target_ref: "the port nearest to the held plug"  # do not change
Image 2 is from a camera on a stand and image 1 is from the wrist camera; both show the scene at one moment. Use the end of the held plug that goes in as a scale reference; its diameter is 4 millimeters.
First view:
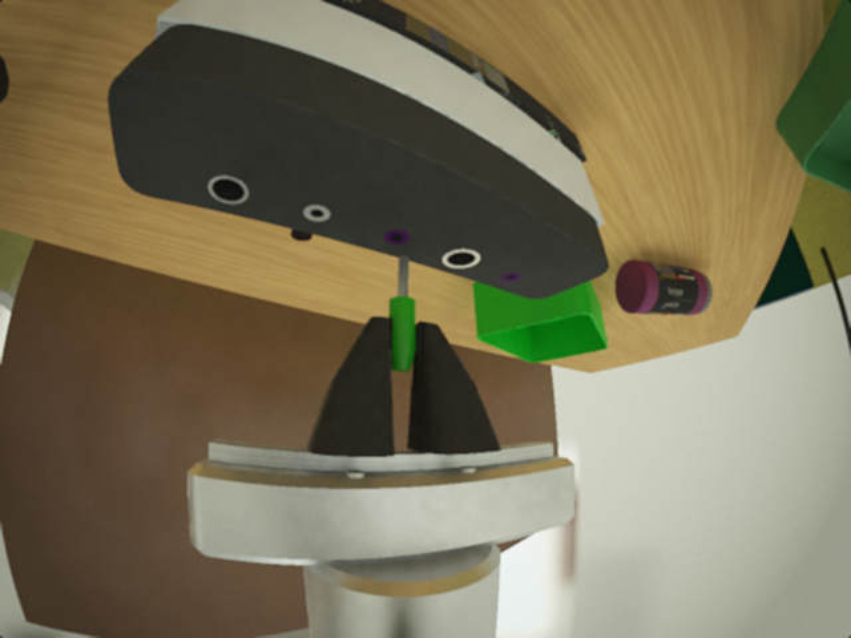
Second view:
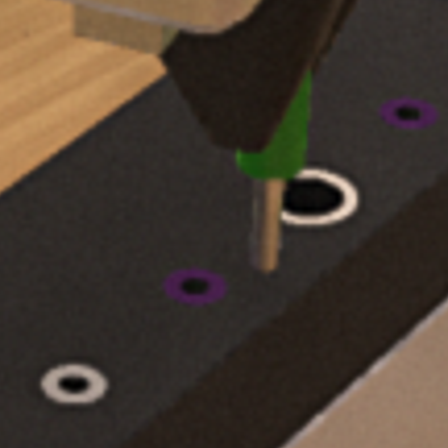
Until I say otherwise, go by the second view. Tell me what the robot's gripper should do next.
Move the held plug 9.6 mm to the left and 2.4 mm nearer to the camera. Then slide it straight in.
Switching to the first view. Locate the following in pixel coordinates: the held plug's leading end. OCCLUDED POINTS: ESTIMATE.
(403, 257)
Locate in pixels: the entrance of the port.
(396, 237)
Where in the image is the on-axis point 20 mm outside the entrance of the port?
(396, 288)
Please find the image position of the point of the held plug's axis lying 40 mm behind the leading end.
(401, 362)
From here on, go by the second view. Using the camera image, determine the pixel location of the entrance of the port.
(195, 286)
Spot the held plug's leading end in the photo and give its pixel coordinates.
(263, 266)
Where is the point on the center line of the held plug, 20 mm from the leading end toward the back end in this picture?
(271, 150)
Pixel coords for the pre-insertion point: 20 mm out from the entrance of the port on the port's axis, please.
(200, 169)
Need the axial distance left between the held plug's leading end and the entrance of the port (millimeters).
2.6 mm
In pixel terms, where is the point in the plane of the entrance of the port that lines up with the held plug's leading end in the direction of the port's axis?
(262, 281)
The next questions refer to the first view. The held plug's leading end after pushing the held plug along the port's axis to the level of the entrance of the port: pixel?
(403, 251)
